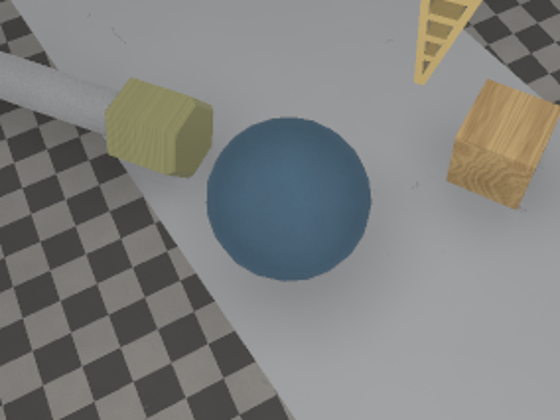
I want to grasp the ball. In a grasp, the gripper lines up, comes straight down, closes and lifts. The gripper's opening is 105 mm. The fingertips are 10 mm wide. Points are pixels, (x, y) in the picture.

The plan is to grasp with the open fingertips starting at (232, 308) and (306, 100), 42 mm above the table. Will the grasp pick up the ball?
Yes.
